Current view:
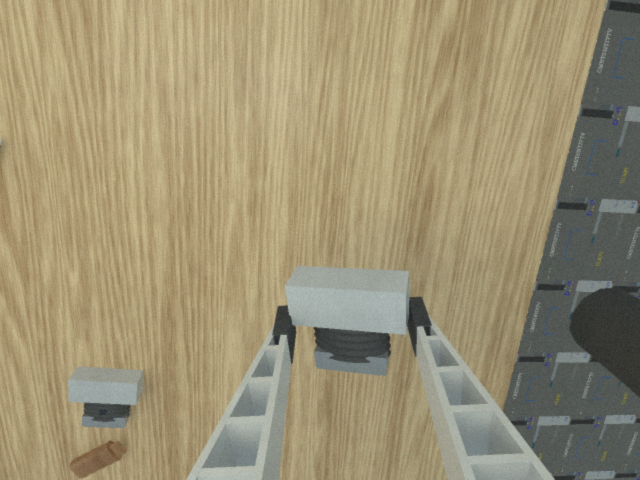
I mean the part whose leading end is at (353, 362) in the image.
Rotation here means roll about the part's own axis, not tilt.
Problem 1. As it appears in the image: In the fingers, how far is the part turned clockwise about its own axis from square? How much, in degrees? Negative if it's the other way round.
+13
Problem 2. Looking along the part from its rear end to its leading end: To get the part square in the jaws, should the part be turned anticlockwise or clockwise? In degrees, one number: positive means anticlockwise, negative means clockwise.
+13
